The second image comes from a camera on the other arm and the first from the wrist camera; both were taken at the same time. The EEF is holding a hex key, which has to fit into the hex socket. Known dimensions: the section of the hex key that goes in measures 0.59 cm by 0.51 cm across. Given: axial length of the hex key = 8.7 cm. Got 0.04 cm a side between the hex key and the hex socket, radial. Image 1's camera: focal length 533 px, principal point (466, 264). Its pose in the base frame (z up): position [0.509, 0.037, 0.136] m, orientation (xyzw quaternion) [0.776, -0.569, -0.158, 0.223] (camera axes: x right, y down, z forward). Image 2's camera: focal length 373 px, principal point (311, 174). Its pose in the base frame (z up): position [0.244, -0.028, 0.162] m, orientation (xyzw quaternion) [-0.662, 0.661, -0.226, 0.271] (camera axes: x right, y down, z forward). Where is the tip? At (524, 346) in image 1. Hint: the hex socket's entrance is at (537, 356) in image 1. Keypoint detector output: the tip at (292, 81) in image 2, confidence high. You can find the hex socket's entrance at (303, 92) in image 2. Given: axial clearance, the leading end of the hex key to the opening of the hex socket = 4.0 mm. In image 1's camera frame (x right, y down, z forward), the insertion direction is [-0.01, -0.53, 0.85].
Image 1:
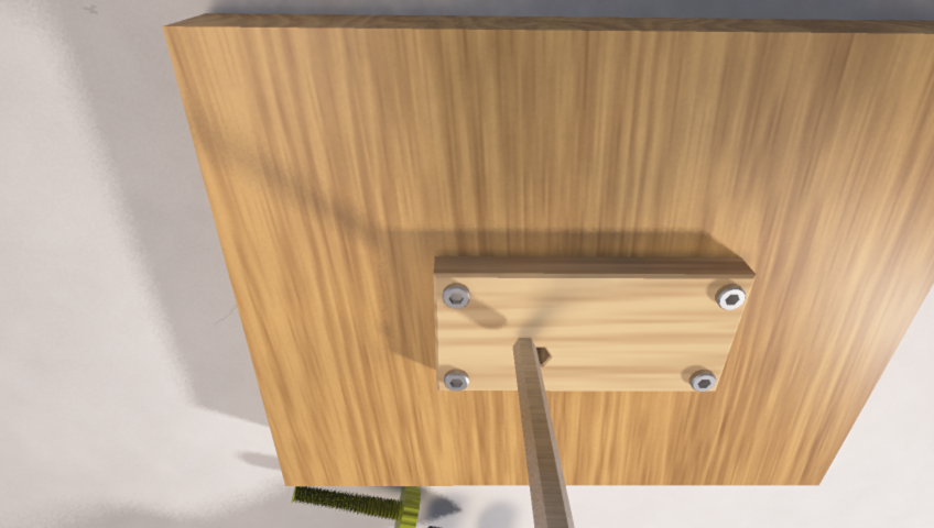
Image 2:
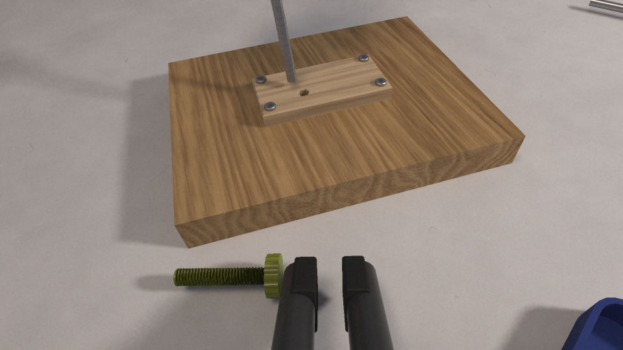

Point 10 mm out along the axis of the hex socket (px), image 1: (542, 384)
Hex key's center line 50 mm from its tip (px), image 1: (547, 486)
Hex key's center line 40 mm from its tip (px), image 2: (278, 9)
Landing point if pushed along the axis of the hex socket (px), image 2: (293, 87)
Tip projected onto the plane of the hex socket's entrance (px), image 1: (522, 336)
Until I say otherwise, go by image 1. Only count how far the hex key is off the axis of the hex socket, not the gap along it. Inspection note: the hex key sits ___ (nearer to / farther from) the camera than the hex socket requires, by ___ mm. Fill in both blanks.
Nearer to, 8 mm
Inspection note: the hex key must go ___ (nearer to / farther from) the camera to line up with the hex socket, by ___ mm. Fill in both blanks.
Farther from, 8 mm
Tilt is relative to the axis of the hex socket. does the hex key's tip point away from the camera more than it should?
yes
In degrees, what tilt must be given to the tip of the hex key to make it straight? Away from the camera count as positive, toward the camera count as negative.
-14°
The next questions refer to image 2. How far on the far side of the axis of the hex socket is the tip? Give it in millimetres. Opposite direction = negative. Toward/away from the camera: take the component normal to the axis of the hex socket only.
6
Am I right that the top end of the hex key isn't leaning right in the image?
Yes
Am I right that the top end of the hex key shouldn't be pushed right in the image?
No
